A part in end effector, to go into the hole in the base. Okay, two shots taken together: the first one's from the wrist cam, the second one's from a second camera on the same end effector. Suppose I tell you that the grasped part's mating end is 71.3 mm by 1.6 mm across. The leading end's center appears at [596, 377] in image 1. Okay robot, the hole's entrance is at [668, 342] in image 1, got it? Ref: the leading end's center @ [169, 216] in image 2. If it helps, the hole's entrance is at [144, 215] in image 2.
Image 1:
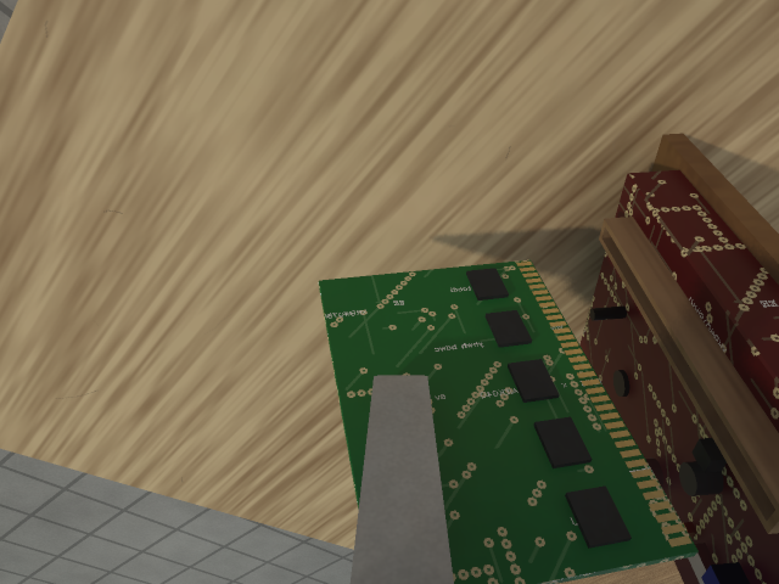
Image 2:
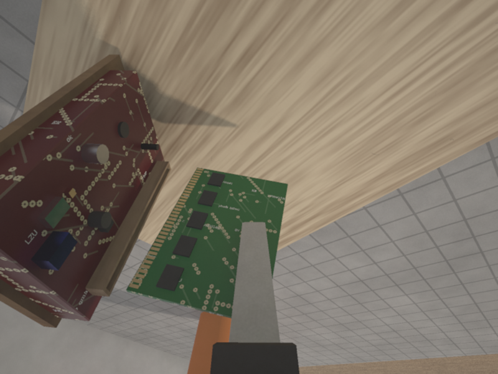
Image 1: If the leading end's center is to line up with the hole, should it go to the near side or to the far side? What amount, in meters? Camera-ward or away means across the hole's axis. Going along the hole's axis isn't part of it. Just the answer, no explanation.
0.002 m to the near side

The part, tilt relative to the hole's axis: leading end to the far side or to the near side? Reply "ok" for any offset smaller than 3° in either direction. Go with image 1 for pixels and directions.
Far side

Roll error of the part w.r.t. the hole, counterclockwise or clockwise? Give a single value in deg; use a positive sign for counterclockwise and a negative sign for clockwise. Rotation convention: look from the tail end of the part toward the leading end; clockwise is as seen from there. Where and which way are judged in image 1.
-1.4

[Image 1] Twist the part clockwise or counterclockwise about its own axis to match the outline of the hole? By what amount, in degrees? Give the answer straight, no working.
1.4° counterclockwise

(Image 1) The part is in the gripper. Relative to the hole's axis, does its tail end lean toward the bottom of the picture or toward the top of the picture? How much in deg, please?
2.8° down

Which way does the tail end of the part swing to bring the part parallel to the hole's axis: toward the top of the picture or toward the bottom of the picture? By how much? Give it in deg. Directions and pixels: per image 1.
2.8° up
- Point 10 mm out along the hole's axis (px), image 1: [618, 345]
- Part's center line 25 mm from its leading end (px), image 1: [475, 393]
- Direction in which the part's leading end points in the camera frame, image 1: [0.98, -0.10, 0.18]
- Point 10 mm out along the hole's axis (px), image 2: [164, 217]
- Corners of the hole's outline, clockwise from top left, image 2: [168, 164], [170, 169], [109, 291], [106, 287]
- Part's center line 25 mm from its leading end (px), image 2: [221, 227]
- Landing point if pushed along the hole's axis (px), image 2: [139, 214]
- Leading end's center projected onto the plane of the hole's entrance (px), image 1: [667, 371]

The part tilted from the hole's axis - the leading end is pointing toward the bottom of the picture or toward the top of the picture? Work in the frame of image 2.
Up

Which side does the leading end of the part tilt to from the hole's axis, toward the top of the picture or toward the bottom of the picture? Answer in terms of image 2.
Up

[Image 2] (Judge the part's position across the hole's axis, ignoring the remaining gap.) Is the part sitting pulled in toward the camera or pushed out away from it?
Pulled in toward the camera, 6 mm.

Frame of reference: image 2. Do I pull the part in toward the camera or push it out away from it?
Push it out away from the camera, 6 mm.
